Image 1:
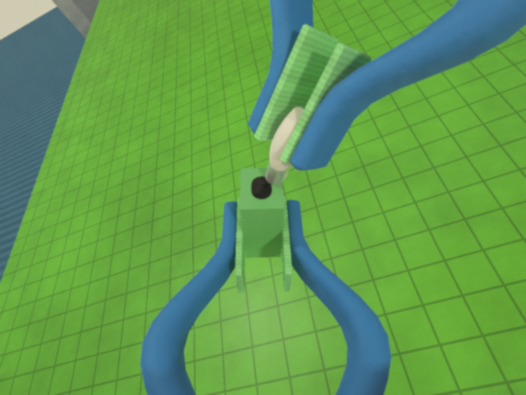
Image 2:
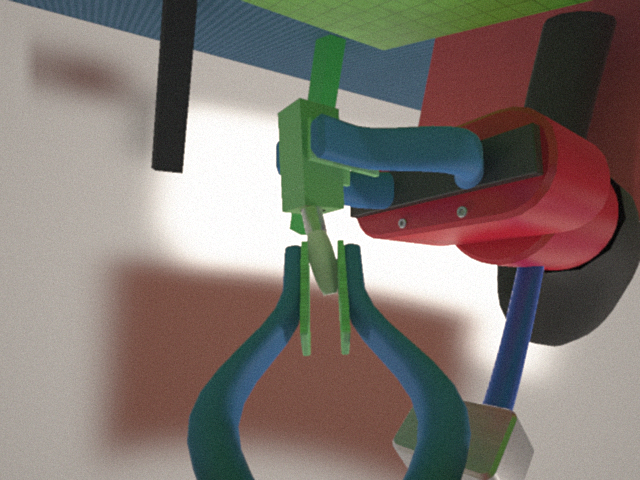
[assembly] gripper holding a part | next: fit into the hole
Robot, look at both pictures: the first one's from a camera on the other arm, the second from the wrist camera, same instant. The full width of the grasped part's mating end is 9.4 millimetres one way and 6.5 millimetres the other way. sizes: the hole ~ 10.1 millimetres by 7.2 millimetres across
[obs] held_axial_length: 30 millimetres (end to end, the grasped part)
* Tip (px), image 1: (276, 175)
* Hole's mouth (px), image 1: (261, 187)
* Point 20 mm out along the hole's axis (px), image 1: (260, 147)
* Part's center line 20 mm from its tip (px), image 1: (289, 138)
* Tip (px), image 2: (311, 209)
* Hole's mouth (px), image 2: (313, 210)
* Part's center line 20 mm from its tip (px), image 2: (324, 264)
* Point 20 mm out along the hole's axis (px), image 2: (315, 265)
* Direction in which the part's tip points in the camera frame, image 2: [-0.22, -0.96, 0.19]
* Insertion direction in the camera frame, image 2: [-0.05, -0.99, 0.10]
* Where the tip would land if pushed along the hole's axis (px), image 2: (311, 207)
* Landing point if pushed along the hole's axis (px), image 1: (276, 176)
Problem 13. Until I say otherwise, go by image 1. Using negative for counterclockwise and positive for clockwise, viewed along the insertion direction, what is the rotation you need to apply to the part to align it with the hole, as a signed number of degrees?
-35°
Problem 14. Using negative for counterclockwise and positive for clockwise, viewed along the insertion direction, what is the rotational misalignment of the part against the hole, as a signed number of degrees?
+35°
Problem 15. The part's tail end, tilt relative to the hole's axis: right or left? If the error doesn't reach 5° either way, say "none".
Right
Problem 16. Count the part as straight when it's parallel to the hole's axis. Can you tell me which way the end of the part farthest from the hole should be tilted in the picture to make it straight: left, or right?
Left
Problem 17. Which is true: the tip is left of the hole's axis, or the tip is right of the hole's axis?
Right
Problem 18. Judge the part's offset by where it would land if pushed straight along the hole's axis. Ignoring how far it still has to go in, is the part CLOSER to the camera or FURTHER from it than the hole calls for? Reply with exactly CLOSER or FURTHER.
FURTHER
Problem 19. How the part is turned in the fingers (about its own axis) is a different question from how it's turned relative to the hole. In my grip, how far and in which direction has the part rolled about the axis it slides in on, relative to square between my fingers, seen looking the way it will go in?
18° counterclockwise
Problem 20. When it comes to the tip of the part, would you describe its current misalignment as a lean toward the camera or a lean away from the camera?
Away
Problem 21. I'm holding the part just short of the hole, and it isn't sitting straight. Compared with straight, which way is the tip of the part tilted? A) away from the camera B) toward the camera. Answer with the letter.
A
